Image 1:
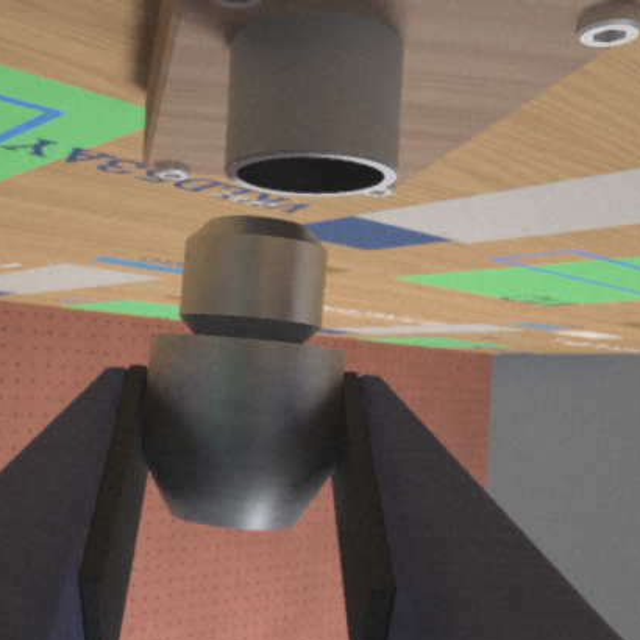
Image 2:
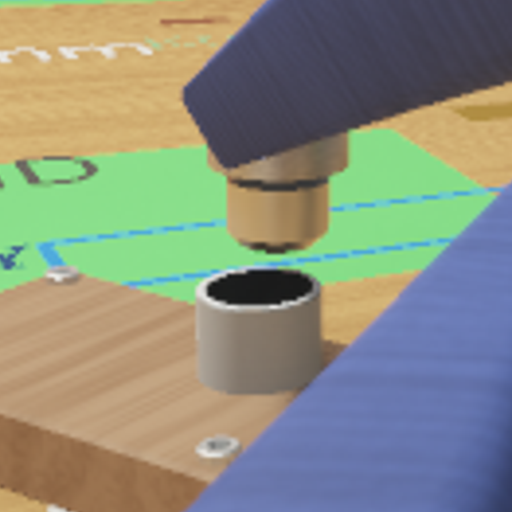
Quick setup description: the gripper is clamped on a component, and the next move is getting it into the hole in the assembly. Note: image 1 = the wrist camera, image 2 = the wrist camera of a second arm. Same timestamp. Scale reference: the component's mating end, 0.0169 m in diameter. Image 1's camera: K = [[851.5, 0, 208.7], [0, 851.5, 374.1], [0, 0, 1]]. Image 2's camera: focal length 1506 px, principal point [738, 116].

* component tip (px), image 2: [277, 243]
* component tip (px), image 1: [258, 226]
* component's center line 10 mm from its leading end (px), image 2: [278, 186]
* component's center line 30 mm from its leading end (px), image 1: [235, 478]
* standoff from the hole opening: 6.1 mm
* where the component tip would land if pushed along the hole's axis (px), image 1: [261, 174]
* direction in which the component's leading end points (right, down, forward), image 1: [0.09, -1.00, 0.01]

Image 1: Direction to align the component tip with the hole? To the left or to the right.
right

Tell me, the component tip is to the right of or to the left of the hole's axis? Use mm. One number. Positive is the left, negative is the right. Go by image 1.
+5.8

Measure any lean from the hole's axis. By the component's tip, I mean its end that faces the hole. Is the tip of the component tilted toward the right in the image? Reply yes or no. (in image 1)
yes

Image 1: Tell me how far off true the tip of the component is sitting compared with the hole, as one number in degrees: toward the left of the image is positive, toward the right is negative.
-2°
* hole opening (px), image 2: [259, 287]
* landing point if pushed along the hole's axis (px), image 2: [277, 276]
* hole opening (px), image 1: [309, 176]
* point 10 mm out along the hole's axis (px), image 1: [305, 261]

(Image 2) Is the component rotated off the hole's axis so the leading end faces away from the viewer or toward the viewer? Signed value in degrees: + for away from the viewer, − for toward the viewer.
-2

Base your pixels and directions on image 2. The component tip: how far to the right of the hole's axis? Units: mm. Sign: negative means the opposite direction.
+3.0

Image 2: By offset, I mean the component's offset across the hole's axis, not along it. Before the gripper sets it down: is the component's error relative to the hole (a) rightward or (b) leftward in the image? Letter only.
a
